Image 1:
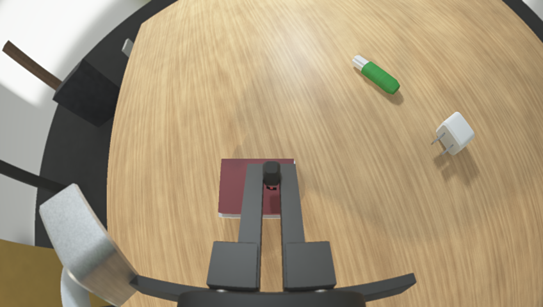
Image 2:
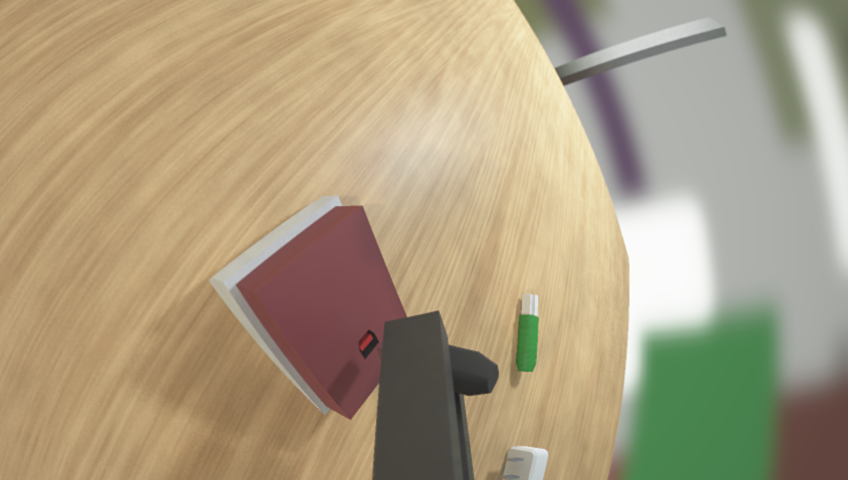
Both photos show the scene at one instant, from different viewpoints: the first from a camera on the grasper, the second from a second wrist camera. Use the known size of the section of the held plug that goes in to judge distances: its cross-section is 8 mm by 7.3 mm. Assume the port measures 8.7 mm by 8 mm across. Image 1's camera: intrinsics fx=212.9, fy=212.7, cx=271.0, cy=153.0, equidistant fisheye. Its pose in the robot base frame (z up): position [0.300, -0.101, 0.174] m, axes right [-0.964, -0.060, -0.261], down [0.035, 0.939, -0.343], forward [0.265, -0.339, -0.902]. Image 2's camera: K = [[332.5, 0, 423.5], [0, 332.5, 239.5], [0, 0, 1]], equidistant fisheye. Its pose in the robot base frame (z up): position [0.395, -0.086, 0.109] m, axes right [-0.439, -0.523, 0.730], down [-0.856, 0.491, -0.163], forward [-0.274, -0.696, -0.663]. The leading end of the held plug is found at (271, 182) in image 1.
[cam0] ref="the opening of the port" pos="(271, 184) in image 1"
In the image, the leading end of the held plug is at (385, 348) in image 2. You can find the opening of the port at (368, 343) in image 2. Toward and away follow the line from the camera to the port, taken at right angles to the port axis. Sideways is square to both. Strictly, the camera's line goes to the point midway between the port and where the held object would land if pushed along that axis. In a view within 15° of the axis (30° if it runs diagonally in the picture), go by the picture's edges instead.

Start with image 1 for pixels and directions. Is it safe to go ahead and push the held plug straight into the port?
Yes. It's lined up and straight, so slide it straight in.
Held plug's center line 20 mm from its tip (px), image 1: (271, 175)
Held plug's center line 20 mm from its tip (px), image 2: (437, 364)
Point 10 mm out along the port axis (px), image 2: (390, 350)
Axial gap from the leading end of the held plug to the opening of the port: 7.6 mm
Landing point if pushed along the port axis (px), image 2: (368, 342)
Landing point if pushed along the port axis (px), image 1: (271, 184)
